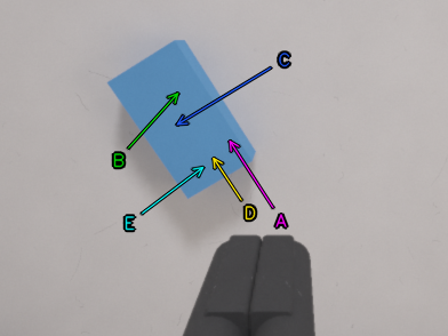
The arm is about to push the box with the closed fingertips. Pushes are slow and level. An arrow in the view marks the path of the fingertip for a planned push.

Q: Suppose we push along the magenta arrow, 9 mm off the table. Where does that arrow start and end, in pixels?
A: From (273, 207) to (230, 141)

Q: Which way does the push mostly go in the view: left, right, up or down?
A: up

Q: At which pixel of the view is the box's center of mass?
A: (186, 119)

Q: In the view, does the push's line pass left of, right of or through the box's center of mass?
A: Right of it

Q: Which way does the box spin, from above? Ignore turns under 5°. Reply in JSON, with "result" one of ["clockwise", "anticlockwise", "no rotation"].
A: {"result": "anticlockwise"}
